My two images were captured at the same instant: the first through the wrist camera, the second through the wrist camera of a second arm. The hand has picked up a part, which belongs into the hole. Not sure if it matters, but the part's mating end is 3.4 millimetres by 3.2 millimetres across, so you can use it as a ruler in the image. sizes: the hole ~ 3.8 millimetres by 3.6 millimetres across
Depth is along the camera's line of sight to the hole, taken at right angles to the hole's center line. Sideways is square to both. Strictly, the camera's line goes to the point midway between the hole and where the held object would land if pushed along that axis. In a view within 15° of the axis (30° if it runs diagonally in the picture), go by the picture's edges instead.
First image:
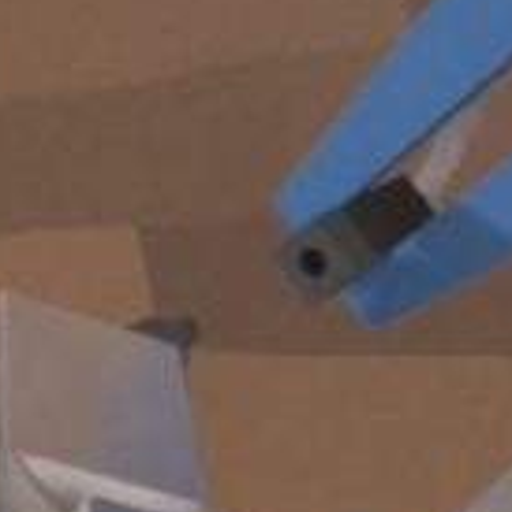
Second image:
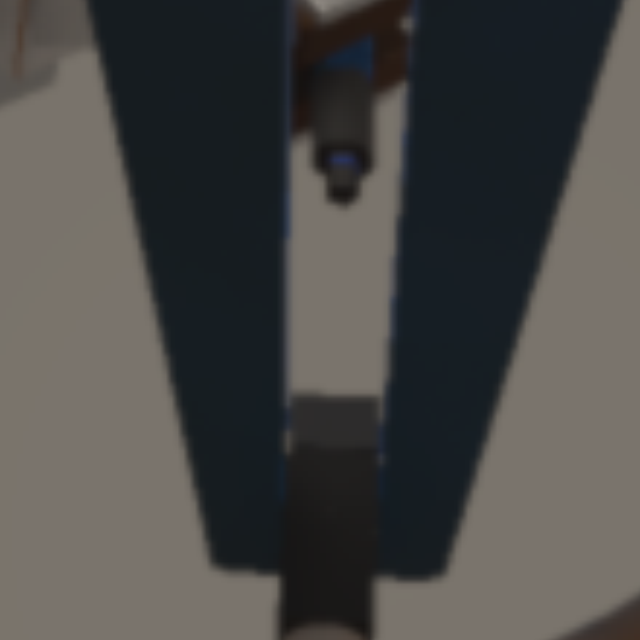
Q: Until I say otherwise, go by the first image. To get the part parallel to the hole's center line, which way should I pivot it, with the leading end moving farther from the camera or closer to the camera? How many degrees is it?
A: Hard to tell from this view: somewhere between 17 degrees closer and 30 degrees farther. A closer look or another angle would help.

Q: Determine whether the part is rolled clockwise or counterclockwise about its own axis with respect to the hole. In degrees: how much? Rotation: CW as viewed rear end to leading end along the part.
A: Hard to tell from this view: somewhere between 18 degrees clockwise and 18 degrees counterclockwise. I'd look again from closer, or from another side.

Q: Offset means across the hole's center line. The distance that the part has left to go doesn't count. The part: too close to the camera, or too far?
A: Too close
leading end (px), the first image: [189, 329]
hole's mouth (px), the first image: [312, 263]
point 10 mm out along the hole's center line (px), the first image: [268, 286]
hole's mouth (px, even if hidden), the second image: [334, 421]
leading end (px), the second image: [342, 196]
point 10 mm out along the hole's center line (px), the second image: [338, 337]
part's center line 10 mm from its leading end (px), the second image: [342, 126]
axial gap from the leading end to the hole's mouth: 27.4 mm
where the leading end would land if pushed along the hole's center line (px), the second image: [332, 414]
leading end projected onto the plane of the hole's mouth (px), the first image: [318, 259]

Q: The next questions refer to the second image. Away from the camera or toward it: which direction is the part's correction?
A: Away from the camera.

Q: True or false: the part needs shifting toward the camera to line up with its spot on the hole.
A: False

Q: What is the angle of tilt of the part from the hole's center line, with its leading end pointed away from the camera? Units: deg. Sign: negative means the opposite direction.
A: -1

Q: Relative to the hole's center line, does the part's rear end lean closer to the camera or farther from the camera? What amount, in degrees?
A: 1 degree farther
